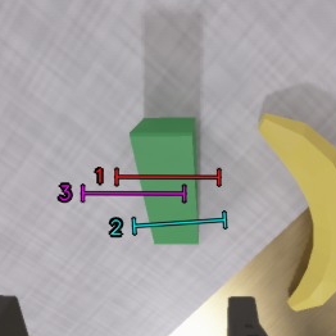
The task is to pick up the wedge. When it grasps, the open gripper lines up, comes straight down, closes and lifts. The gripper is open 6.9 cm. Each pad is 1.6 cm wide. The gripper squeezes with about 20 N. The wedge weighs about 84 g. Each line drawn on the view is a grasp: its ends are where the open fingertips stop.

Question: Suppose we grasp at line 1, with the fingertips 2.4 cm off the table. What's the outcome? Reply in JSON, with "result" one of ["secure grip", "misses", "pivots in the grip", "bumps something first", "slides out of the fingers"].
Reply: {"result": "secure grip"}
